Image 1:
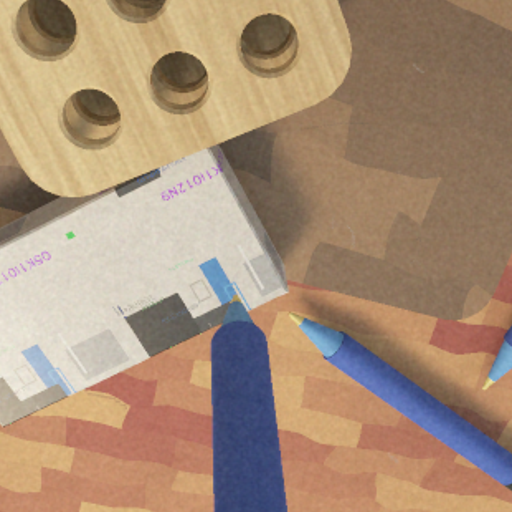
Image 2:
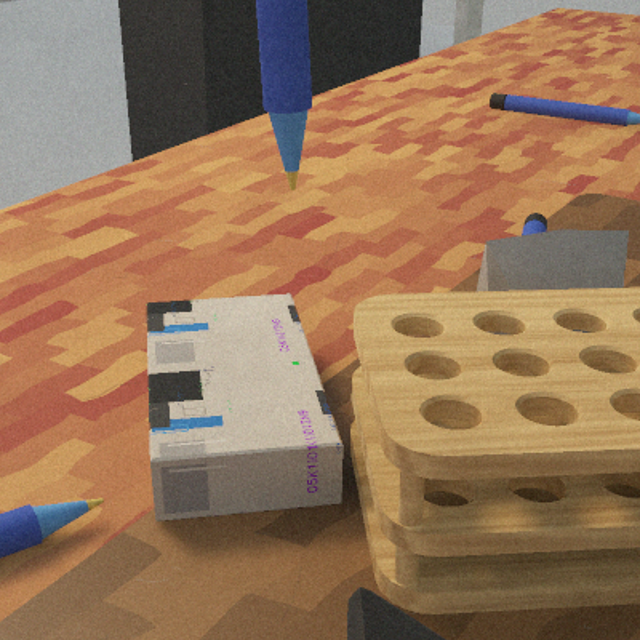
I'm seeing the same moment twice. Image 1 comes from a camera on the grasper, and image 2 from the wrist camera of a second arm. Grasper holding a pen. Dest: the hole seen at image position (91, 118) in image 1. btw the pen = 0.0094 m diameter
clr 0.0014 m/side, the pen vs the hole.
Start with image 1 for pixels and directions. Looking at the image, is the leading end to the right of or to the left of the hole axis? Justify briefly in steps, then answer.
Leading end at [235, 296], hole at [91, 118]
Gap along the axis ≈ 40.4 mm
Pushed straight in, it lands at [232, 215]
Its miss has a component of 154.6 px right
Scale that way ≈ 4.72 px/mm
Offset = 154.6 / 4.72 = 32.8 mm
=> right
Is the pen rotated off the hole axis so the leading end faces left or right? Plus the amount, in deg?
1° left
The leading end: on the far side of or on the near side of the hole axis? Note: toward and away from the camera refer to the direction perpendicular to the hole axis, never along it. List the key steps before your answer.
Image 1: leading end at [235, 296], hole at [91, 118]
Image 2: leading end at [293, 189], hole at [419, 324]
Let g be the gap along the axis, d the offset away from image 1's camera, and s the offset to the right in image 1
s ≈ 32.8 mm
In image 1 it looks 17.5 mm out along the axis: 0.29 g + 0.92 d - 0.27 s = 17.5
In image 2 it looks 25.5 mm out along the axis: 0.9 g + 0.16 d - 0.41 s = 25.5
Solving: g = 40.4 mm, d = 15.9 mm
=> far side
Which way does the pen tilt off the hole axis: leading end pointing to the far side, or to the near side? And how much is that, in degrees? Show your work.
If it were straight, the pen would be seen about 26° from end-on
It's seen about 29° from end-on
Its back end leans 29 - 26 = 3° to the far side, so its leading end points to the near side
=> 3° to the near side
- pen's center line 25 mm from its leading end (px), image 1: [241, 374]
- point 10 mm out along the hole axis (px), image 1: [84, 131]
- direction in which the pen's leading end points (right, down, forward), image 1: [-0.08, -0.47, 0.88]
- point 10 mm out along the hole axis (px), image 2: [421, 286]
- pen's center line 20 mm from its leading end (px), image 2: [286, 88]
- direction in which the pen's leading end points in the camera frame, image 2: [0.04, 0.88, 0.48]
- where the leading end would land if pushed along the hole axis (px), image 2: [294, 366]
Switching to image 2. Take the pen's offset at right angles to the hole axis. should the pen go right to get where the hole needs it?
yes
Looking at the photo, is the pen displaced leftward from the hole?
Yes
